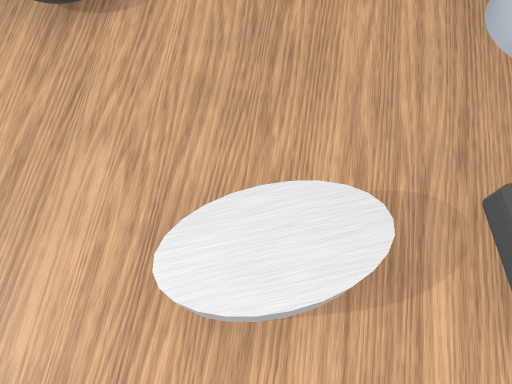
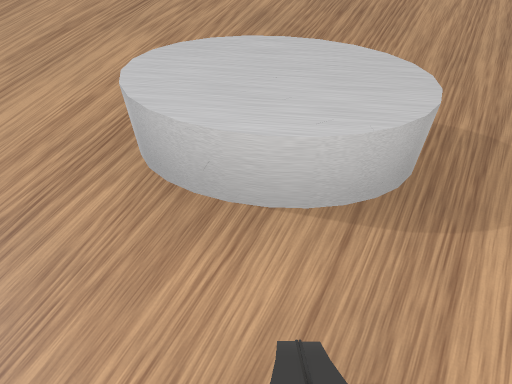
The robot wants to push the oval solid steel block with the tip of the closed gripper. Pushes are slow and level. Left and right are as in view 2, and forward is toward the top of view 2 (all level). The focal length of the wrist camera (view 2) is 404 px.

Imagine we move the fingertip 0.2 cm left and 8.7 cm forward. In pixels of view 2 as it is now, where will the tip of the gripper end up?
(279, 141)

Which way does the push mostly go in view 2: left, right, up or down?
up

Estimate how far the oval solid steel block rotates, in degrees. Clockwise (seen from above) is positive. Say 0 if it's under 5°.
0

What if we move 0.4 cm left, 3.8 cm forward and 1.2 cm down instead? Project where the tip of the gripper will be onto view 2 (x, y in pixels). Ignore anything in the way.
(278, 256)

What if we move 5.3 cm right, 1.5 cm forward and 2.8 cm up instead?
(510, 250)

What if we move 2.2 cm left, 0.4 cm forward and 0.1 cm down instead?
(220, 337)
